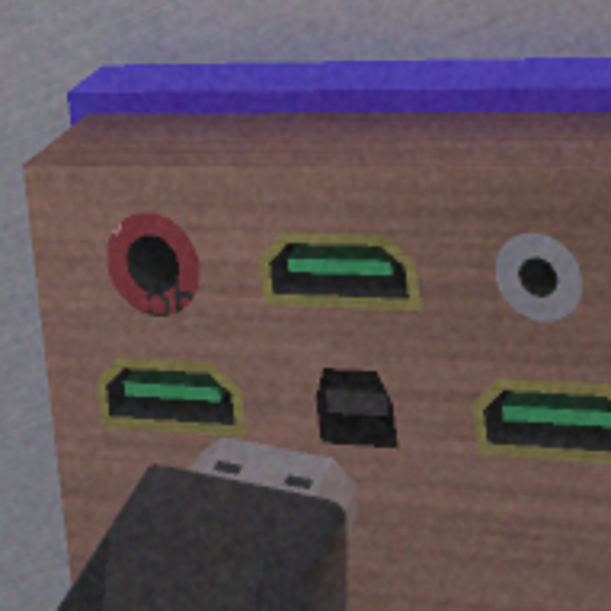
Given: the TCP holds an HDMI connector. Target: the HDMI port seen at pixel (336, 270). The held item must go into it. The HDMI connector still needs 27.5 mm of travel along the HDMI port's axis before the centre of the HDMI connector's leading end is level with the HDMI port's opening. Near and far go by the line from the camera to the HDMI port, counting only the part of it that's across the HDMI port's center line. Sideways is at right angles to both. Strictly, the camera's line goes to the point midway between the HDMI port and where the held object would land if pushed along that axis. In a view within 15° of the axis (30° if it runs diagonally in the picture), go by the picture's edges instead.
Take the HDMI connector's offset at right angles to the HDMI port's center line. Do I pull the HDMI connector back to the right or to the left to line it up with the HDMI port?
left

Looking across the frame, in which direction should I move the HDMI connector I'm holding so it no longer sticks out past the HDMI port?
To the left.

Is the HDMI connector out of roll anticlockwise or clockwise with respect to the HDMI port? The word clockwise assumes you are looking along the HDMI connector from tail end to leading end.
clockwise

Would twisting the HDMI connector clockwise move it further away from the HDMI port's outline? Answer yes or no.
Yes

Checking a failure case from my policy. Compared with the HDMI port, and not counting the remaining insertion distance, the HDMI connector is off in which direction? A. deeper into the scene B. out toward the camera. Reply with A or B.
A

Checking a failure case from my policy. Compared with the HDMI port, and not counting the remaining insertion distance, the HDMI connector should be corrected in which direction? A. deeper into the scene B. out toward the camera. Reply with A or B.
B
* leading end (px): [278, 472]
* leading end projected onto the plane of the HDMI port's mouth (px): [367, 320]
